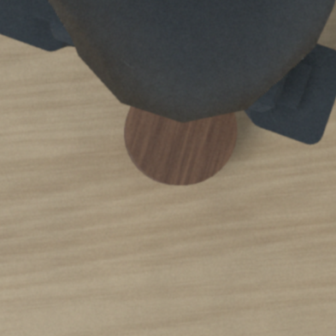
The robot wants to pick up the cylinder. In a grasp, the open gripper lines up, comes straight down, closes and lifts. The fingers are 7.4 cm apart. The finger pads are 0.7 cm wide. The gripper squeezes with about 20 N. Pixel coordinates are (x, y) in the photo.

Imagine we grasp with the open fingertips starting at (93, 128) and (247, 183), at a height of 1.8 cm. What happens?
It's held firmly, and lifts cleanly.
